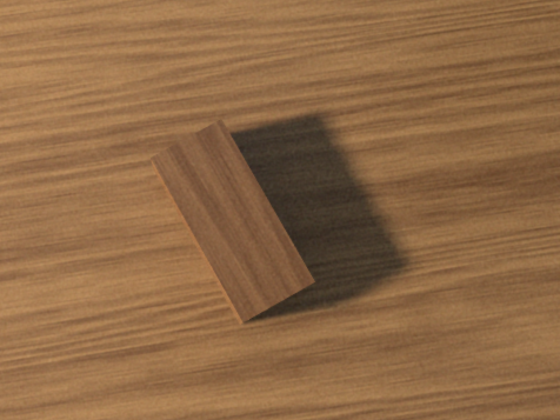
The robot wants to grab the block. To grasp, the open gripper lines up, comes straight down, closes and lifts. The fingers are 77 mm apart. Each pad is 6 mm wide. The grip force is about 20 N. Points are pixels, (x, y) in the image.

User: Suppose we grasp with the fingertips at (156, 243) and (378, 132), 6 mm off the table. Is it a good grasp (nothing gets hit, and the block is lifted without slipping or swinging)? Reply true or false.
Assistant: true
